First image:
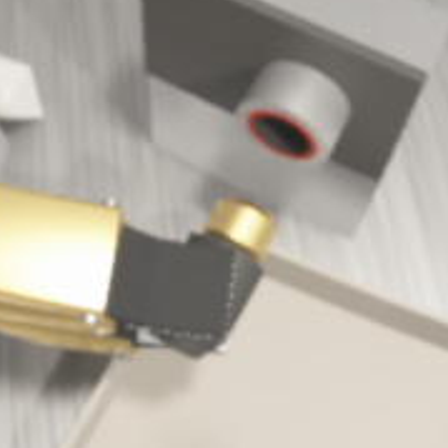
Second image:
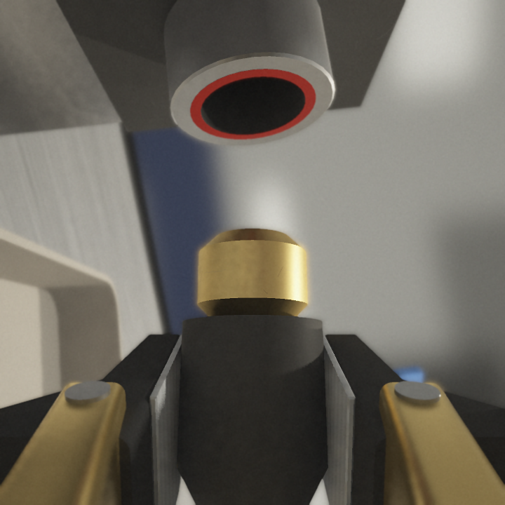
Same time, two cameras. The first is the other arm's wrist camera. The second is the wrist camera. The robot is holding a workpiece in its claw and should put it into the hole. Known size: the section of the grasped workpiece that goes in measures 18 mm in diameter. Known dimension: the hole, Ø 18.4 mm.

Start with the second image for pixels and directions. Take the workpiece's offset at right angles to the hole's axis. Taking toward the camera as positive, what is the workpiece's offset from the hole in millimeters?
-2.4 mm
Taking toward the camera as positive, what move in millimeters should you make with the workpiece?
2.4 mm
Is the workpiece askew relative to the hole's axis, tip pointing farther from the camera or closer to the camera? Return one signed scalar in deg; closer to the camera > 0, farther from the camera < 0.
-0.7
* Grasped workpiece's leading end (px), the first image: [251, 209]
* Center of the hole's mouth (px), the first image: [281, 135]
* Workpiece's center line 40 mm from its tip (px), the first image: [177, 338]
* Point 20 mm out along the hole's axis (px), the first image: [248, 193]
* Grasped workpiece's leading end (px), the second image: [252, 238]
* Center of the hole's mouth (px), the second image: [253, 108]
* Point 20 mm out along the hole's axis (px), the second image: [267, 216]
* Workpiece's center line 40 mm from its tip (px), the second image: [252, 499]
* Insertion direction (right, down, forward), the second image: [-0.12, -0.96, 0.23]
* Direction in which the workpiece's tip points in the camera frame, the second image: [0.00, -0.97, 0.24]
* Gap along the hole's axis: 22.7 mm
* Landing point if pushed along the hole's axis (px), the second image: [237, 118]
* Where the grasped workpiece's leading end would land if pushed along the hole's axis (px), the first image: [288, 144]
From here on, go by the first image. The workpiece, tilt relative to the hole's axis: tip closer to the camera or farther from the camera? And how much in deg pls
Closer, 6.9°
